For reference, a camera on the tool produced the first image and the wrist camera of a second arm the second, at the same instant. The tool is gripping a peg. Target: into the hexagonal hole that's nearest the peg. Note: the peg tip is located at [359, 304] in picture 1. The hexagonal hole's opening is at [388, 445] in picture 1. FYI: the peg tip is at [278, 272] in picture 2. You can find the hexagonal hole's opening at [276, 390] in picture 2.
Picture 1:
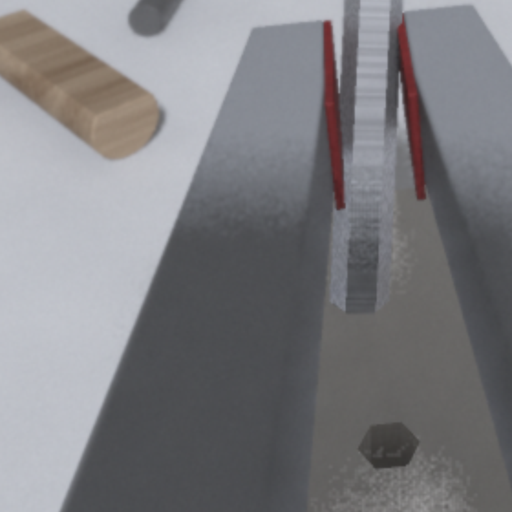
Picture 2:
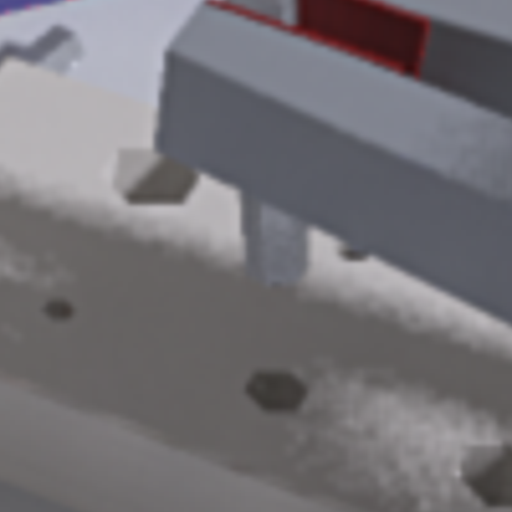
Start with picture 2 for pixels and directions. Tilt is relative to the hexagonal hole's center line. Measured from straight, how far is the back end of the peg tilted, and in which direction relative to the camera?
8°, away from the camera
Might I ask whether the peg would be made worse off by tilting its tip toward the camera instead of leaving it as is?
Yes
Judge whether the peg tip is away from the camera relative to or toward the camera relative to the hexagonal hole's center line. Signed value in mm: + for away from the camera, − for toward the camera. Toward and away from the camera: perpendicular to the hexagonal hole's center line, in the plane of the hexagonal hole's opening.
-2.6
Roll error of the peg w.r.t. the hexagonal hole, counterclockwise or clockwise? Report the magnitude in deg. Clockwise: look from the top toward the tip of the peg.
Clockwise, 3°
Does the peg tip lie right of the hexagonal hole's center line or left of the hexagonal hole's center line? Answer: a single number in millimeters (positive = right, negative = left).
-2.8
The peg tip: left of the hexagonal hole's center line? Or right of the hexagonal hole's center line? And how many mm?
Left, 2.8 mm
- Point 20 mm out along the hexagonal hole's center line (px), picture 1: [386, 307]
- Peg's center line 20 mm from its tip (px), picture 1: [367, 137]
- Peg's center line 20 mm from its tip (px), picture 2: [266, 102]
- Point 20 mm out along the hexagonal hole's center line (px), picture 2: [309, 256]
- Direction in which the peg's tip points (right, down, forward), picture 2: [0.15, 0.86, 0.50]
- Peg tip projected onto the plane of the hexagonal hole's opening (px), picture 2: [248, 399]
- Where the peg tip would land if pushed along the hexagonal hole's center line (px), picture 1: [362, 432]
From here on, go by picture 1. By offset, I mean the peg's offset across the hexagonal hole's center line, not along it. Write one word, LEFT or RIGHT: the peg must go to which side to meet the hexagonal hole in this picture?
RIGHT
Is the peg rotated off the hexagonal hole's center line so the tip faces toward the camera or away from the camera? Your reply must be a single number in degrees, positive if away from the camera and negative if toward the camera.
-16
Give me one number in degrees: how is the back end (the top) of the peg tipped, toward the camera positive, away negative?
-16°
